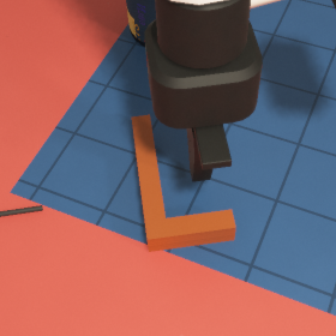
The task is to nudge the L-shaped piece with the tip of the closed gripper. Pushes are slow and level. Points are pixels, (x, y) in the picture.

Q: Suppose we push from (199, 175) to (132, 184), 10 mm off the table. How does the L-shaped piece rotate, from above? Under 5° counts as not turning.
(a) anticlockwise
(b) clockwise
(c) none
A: a
